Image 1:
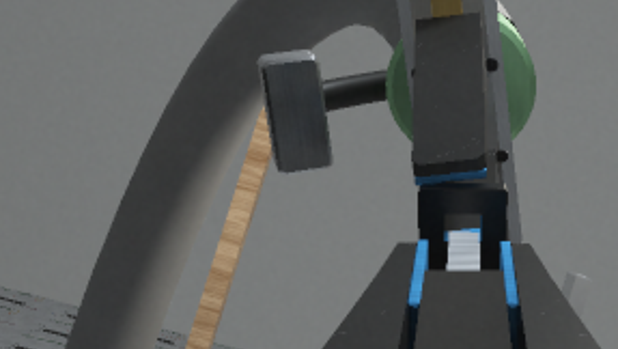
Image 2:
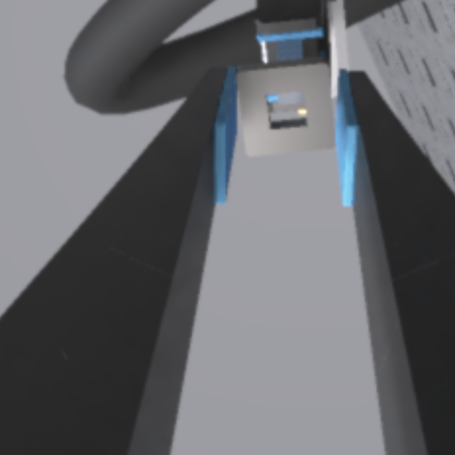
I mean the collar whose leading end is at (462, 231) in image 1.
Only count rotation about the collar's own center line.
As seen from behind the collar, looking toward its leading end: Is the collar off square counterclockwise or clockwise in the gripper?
counterclockwise

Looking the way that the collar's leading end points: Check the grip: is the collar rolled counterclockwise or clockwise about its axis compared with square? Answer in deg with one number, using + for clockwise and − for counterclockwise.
-7

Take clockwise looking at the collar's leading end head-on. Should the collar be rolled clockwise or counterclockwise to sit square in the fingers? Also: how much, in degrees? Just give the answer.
7° counterclockwise

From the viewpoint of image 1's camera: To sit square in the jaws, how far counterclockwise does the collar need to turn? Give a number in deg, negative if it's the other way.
7
